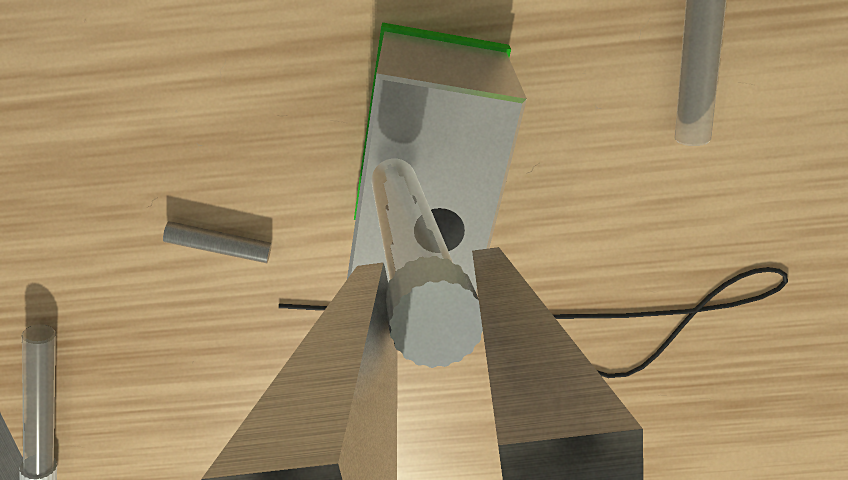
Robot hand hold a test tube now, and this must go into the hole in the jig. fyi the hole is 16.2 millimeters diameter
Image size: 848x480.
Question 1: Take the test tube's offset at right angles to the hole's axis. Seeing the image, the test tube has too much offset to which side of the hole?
The left
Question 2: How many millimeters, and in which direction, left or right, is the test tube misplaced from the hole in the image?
14.0 mm, left
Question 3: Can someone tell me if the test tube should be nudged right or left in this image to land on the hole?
It should be nudged right.
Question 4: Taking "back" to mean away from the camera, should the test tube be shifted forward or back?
back
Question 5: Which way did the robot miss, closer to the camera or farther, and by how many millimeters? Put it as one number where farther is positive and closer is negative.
-21.3 mm
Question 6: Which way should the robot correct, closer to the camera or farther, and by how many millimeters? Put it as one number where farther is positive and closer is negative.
+21.3 mm
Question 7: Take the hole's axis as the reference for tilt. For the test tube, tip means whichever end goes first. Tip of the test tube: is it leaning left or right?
Left.
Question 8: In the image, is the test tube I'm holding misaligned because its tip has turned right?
No
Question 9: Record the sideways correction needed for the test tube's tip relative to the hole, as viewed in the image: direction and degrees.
Right, 6°
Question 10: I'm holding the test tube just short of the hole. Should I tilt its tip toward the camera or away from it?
Toward the camera.
